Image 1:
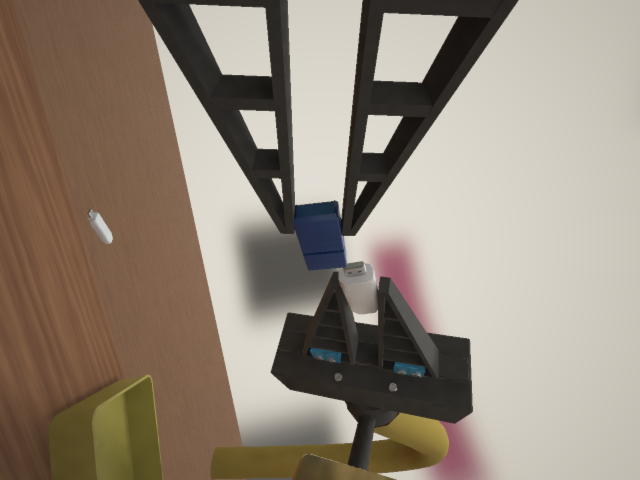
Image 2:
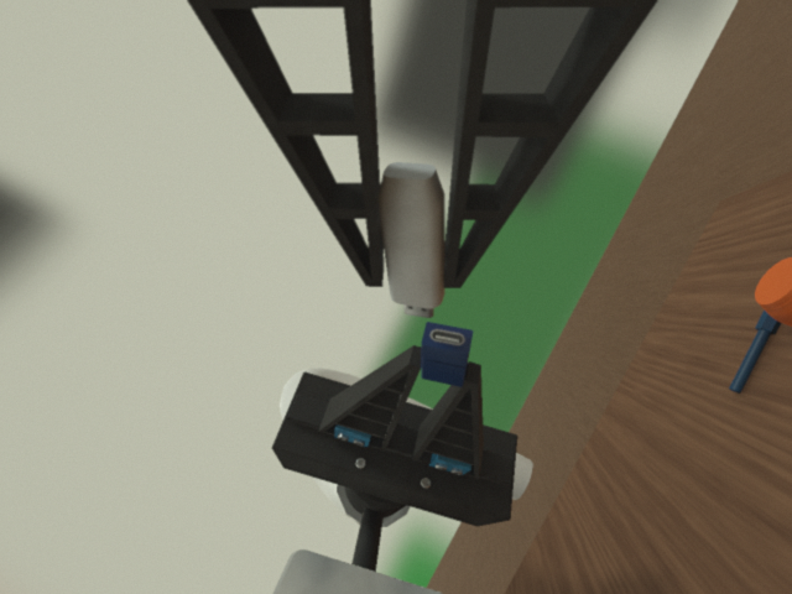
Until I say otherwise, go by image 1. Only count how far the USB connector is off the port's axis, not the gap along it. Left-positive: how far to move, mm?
8.7 mm

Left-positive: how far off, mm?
-8.7 mm

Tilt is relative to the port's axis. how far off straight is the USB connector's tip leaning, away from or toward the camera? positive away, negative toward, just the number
-8°

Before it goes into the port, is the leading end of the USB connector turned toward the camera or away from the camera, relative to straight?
toward

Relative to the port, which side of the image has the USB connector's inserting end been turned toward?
Left

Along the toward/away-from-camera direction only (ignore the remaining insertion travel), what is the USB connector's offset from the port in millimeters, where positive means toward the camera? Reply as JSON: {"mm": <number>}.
{"mm": -0.7}

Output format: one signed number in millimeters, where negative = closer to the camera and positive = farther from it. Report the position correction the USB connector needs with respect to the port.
-0.7

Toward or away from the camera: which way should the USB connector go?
Toward the camera
